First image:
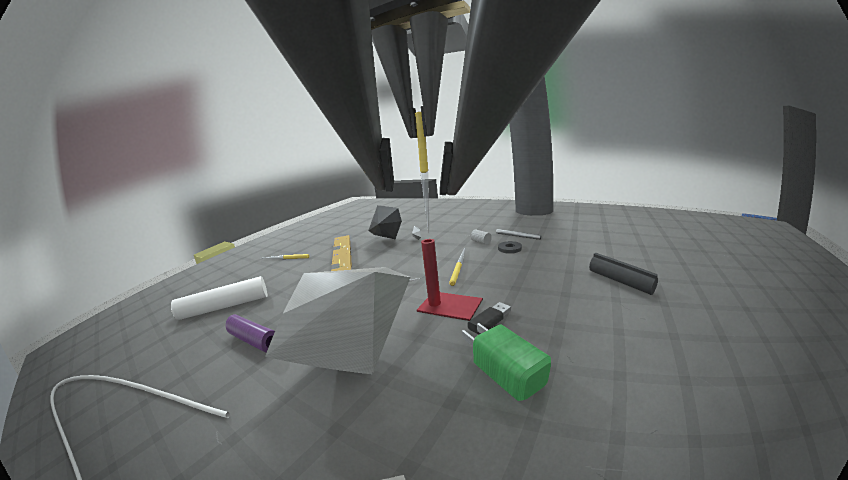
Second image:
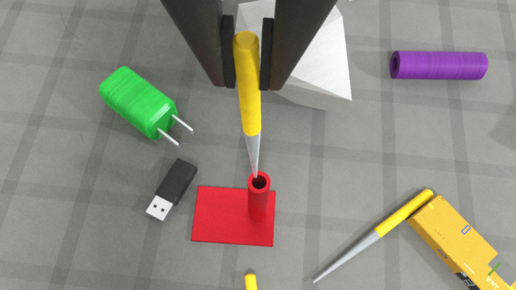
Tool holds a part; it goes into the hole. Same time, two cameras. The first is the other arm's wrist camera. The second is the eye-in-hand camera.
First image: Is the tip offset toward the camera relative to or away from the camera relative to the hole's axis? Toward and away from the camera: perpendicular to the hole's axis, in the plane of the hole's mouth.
Toward

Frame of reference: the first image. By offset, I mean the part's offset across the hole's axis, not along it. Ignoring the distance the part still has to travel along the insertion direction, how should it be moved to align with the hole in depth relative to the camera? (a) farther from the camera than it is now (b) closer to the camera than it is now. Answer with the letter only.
a

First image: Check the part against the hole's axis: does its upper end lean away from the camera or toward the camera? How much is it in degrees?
Toward, 1°

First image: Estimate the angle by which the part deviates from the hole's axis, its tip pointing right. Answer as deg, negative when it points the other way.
-2

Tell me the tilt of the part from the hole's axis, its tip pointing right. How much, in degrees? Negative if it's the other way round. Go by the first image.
-2

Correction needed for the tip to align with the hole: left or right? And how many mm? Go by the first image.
Left, 1.5 mm

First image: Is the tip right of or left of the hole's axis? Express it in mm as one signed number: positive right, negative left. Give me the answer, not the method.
1.5
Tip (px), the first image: (428, 233)
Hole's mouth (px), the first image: (427, 241)
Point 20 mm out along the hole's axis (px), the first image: (425, 216)
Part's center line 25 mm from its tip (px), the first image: (426, 202)
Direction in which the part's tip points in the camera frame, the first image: [0.08, 0.94, 0.35]
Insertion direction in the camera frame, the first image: [0.11, 0.94, 0.32]
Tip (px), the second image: (255, 176)
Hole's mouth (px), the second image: (259, 182)
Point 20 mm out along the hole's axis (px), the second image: (260, 167)
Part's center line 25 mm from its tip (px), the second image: (253, 155)
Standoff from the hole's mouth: 6.6 mm
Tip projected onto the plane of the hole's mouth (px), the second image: (255, 181)
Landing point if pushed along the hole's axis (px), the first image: (429, 241)

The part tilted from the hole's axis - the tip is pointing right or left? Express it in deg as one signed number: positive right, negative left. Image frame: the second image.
2

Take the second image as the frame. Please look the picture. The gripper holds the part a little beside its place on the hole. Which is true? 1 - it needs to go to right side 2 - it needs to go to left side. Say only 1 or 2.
1

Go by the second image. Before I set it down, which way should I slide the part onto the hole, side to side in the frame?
Right
